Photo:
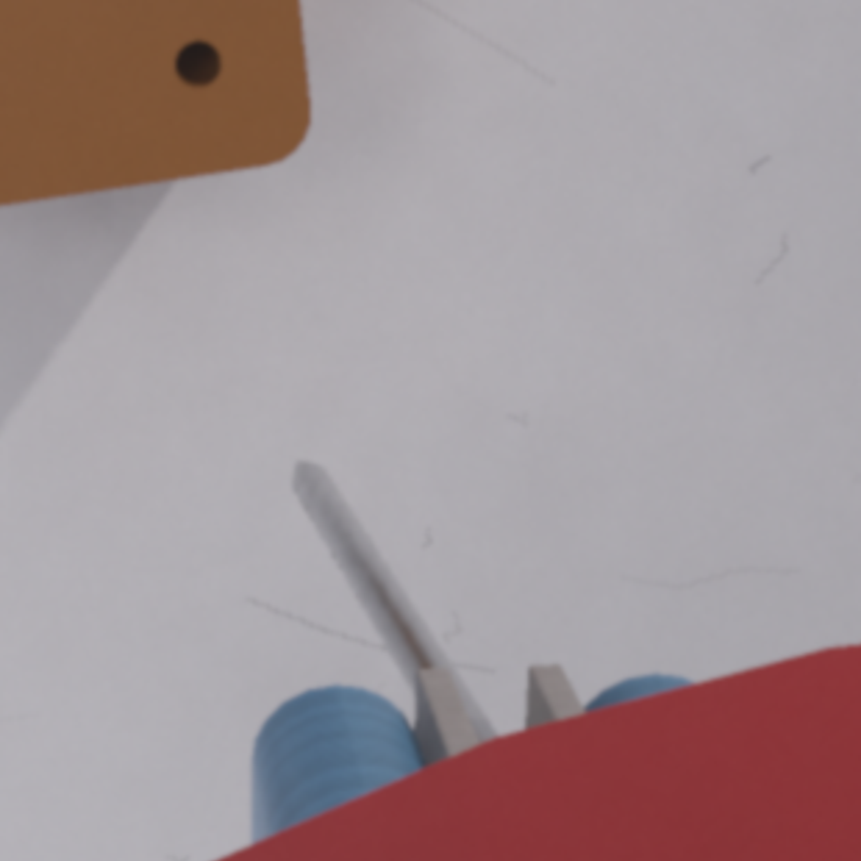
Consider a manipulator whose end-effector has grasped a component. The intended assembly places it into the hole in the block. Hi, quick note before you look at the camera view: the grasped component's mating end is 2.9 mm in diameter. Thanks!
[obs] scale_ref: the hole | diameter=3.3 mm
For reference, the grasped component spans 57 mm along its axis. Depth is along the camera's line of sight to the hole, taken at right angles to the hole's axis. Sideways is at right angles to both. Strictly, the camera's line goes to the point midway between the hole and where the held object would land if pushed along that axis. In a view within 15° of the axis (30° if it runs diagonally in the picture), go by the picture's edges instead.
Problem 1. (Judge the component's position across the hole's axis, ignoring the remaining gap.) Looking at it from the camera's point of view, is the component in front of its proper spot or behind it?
behind
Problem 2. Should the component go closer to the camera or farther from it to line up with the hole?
Closer
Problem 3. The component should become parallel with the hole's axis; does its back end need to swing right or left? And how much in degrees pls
5° left
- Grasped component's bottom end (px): [298, 461]
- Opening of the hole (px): [198, 64]
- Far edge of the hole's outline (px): [205, 86]
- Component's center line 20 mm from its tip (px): [362, 564]
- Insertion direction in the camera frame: [0.00, -0.37, 0.93]
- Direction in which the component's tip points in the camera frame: [-0.10, -0.36, 0.93]
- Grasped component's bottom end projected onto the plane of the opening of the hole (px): [298, 461]
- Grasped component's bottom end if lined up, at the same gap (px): [198, 64]
